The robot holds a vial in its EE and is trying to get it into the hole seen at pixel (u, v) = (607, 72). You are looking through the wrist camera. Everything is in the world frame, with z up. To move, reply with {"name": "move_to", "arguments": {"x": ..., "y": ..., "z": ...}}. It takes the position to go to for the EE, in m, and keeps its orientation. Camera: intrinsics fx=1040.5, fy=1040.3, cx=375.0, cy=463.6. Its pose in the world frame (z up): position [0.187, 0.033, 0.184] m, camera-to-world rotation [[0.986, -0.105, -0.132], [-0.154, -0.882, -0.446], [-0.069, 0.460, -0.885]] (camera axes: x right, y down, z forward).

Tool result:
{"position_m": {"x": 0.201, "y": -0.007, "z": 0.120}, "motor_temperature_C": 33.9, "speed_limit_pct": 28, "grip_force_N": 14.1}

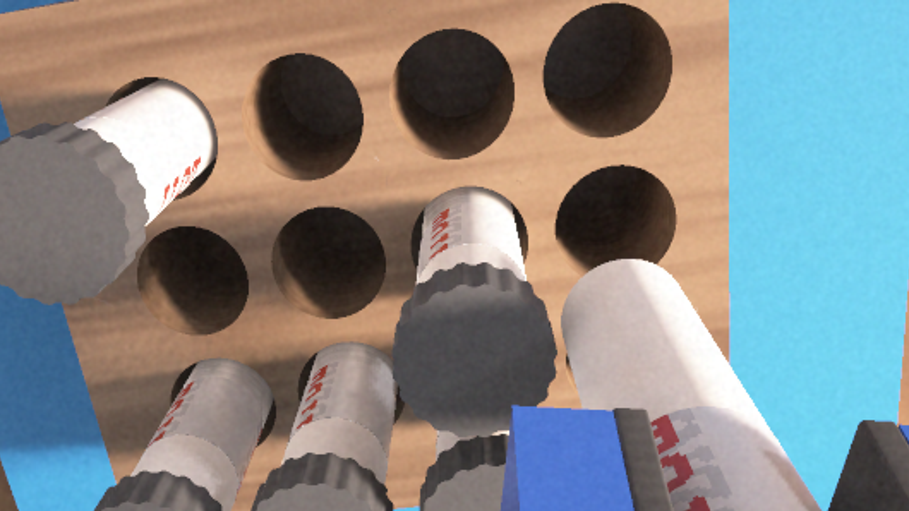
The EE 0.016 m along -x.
{"name": "move_to", "arguments": {"x": 0.185, "y": -0.007, "z": 0.120}}
